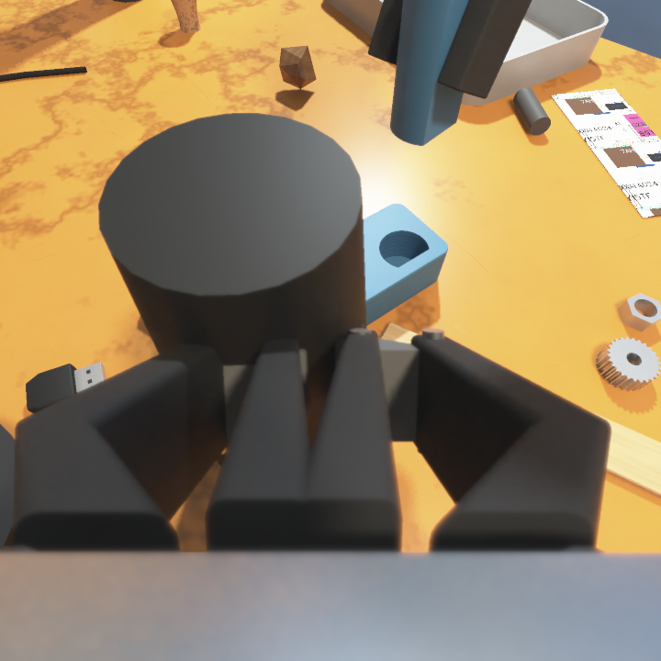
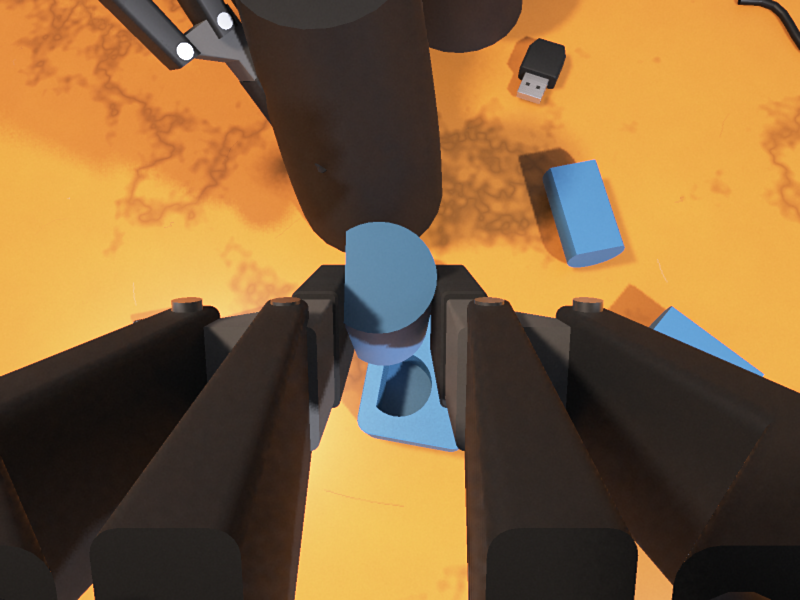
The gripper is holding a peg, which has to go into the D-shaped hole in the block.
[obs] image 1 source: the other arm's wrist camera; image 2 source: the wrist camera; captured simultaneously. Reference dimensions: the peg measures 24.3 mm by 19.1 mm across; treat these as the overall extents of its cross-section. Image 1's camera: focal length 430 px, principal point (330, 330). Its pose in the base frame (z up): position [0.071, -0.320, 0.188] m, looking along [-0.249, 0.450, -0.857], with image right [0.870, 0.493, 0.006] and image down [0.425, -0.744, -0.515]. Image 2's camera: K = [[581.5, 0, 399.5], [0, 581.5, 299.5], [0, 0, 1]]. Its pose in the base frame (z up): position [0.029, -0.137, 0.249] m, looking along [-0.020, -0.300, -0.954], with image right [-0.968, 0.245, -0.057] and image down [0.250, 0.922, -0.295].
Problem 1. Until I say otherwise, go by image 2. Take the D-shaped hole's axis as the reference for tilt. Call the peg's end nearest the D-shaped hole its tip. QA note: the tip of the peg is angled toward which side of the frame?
Left

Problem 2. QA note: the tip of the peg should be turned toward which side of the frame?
Right
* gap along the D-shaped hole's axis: 69.7 mm
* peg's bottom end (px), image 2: (383, 322)
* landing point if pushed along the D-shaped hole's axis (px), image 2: (398, 368)
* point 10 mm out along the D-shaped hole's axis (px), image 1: (407, 235)
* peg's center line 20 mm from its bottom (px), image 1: (434, 66)

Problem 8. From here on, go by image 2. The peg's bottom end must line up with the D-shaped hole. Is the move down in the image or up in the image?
down

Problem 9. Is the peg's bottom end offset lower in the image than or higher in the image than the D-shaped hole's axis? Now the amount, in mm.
6.1 mm higher
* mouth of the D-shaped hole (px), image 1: (404, 249)
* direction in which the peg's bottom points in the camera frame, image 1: [0.01, 0.57, 0.82]

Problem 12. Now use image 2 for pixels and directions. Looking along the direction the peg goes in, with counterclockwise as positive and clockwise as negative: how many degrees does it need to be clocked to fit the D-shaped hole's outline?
-10°

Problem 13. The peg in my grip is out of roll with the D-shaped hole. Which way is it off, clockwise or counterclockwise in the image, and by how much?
Counterclockwise, by 10°.
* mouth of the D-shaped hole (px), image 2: (399, 383)
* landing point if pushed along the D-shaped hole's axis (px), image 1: (397, 256)
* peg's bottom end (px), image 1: (424, 126)
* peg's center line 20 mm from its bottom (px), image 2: (381, 303)
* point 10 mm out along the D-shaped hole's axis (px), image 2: (397, 379)
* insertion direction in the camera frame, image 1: [-0.01, 0.51, 0.86]

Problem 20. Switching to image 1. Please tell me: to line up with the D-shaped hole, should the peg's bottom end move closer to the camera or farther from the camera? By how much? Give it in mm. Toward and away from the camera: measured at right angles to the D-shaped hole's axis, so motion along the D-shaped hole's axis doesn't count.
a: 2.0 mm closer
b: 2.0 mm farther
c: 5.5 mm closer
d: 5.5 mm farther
d

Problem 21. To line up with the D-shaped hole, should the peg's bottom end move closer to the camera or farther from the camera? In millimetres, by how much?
5.5 mm farther
